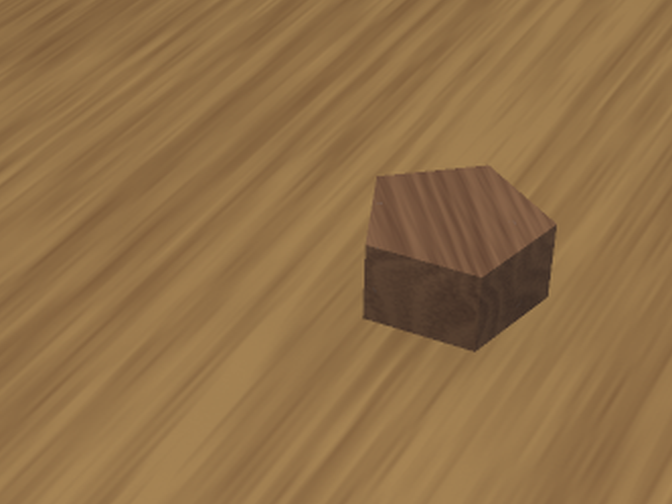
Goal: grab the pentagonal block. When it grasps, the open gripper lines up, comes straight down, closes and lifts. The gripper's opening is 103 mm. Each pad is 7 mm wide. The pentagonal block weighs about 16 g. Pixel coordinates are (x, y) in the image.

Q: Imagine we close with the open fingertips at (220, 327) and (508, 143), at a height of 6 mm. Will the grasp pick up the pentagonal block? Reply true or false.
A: false
